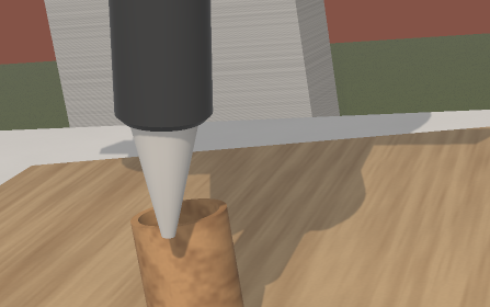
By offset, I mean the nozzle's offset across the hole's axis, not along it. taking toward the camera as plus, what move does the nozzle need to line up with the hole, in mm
-13.2 mm
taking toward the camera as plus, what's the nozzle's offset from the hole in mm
+13.2 mm
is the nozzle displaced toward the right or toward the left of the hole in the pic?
toward the left
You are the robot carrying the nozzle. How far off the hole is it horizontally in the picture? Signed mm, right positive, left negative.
-2.3 mm
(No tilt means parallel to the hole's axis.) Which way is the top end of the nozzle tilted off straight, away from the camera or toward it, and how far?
Toward the camera, 8 degrees
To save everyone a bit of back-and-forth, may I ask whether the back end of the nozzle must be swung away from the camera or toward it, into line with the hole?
Away
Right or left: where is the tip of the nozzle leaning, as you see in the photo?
left
